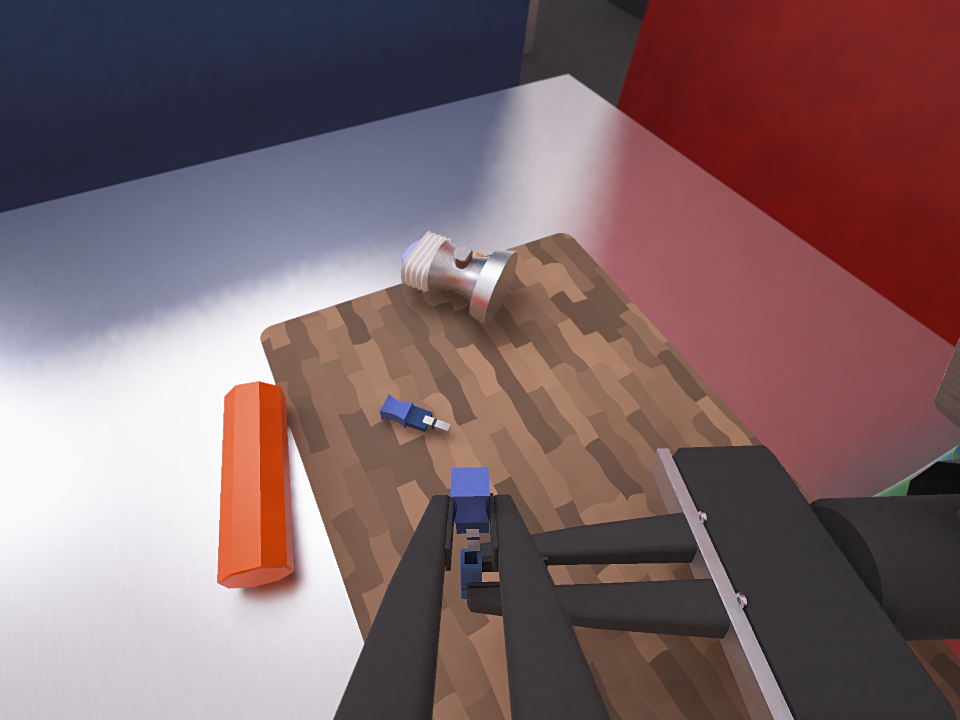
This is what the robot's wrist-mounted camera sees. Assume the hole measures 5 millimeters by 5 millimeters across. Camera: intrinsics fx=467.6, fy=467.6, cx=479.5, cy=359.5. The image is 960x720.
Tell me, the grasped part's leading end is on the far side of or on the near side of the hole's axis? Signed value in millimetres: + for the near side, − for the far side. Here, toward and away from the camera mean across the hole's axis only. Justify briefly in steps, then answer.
Leading end at (473, 545), hole at (471, 557)
Gap along the axis ≈ 2.5 mm
Pushed straight in, it lands at (473, 549)
Its miss has a component of 8.3 px to the far side
Scale that way ≈ 2.43 px/mm
Offset = 8.3 / 2.43 = 3.4 mm
=> -3.4
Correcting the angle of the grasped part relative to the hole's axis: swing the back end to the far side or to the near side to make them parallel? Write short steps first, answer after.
Leading end at (473, 545)
30 mm back along its center line: (471, 500)
If it were straight, that would be at (474, 494)
The difference has a component of 5.4 px to the near side
At about 2.43 px/mm, that's 5.4 / 2.43 = 2.2 mm
Its back end leans asin(2.2 / 30) = 4° that way, so its leading end points to the far side
=> Far side
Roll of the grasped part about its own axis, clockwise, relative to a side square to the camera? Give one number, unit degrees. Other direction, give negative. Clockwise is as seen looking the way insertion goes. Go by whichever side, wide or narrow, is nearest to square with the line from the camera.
3
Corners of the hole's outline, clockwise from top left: (464, 551), (477, 551), (477, 564), (464, 564)
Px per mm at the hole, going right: 2.7
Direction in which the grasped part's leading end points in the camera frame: [0.02, 0.77, 0.64]
